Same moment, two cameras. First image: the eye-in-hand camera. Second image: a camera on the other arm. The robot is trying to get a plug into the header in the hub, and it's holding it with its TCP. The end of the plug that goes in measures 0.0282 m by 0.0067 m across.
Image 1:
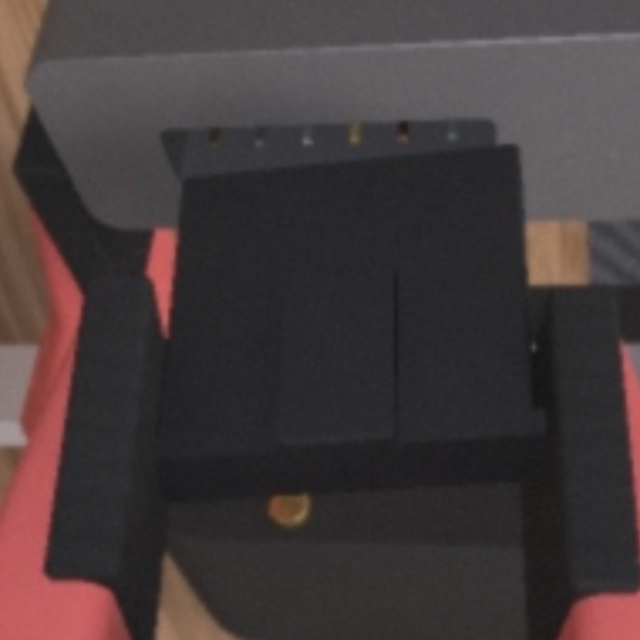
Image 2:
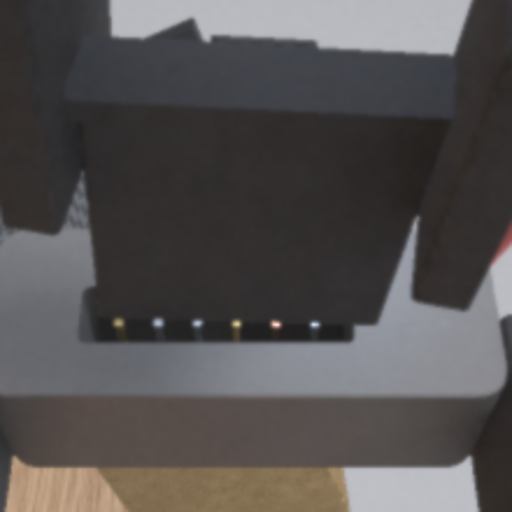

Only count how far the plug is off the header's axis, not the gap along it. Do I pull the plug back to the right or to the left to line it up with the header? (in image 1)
left
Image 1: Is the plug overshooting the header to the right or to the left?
right
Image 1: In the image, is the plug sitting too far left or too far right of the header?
Right
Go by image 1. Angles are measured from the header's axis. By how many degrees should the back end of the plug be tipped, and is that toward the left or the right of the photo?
4°, toward the left.
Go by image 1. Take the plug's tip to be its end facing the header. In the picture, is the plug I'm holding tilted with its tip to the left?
Yes
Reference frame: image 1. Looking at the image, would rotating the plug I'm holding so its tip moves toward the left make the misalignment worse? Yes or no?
Yes
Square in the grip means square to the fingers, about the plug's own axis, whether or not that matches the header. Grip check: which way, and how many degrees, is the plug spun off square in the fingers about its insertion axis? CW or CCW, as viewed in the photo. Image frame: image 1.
CCW 11°
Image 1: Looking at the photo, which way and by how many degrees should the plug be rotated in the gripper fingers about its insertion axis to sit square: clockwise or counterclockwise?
clockwise, 11°
